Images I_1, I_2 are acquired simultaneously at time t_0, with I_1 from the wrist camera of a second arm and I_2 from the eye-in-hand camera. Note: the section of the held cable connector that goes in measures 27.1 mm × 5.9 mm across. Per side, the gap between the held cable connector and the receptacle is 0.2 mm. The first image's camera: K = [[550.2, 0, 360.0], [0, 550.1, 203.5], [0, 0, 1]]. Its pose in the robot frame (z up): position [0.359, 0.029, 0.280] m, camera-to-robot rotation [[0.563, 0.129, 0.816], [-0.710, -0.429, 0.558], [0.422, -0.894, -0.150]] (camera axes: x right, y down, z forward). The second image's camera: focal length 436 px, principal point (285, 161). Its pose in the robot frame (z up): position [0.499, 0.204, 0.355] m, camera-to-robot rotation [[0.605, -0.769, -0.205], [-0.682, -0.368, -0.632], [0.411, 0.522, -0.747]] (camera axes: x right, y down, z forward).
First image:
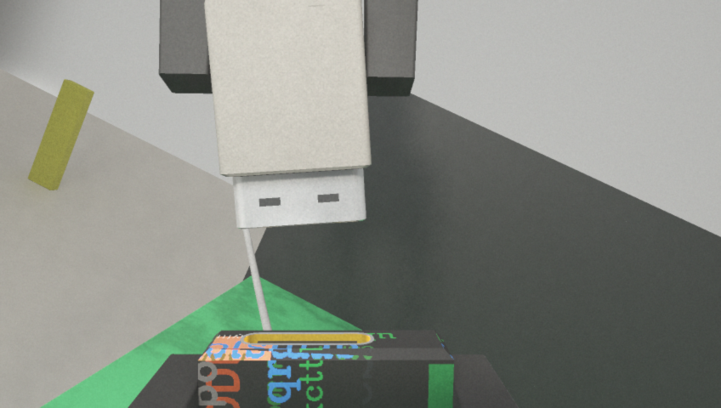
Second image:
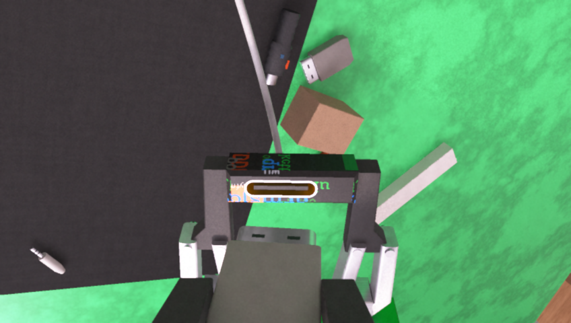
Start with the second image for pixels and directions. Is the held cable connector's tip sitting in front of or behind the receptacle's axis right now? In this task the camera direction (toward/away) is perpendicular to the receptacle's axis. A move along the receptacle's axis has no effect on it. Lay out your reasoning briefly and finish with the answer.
The second image: tip at (277, 233), receptacle at (280, 189)
The first image: tip at (302, 223), receptacle at (307, 338)
Let g be the gap along the axis, d the offset away from the second image's camera, and s the offset to the right in the second image
s ≈ -1.0 mm
In the second image it looks 15.6 mm out along the axis: 0.55 g + 0.84 d = 15.6
In the first image it looks 23.6 mm out along the axis: 0.94 g - 0.33 d - 0.02 s = 23.6
Solving: g = 25.7 mm, d = 1.7 mm
Answer: Behind
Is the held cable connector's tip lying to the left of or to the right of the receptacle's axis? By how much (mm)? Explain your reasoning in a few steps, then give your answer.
Tip at (277, 233), receptacle at (280, 189)
Gap along the axis ≈ 25.6 mm
Pushed straight in, it lands at (278, 192)
Its miss has a component of 2.6 px to the left
Scale that way ≈ 2.5 px/mm
Offset = 2.6 / 2.5 = 1.0 mm
Answer: Left, 1.0 mm
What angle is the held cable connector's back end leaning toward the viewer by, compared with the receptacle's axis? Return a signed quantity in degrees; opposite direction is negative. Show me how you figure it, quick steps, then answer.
If it were straight, the held cable connector would be seen about 39° from end-on
It's seen about 40° from end-on
Its back end leans 40 - 39 = 1° away from the viewer, so its tip points toward the viewer
Answer: -1
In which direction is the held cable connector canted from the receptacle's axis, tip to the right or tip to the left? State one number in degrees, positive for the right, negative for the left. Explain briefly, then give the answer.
Tip at (277, 233)
30 mm back along its center line: (268, 300)
If it were straight, that would be at (275, 299)
The difference has a component of 7.7 px to the left
At about 3.45 px/mm, that's 7.7 / 3.45 = 2.2 mm
Its back end leans asin(2.2 / 30) = 4° that way, so its tip points to the right
Answer: +4
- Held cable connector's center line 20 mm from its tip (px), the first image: (294, 127)
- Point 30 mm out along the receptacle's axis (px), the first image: (307, 201)
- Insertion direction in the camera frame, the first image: [-0.01, 1.00, 0.10]
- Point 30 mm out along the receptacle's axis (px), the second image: (280, 237)
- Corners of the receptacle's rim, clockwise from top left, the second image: (246, 181), (315, 182), (314, 195), (246, 195)
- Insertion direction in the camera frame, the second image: [0.00, -0.49, 0.87]
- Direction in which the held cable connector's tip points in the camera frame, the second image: [0.07, -0.51, 0.86]
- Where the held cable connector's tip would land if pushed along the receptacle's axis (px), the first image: (301, 341)
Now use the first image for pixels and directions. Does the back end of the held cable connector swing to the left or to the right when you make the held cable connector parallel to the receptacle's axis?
Right
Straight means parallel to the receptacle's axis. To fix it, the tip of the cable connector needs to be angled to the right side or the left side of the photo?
It needs to be angled to the left side.
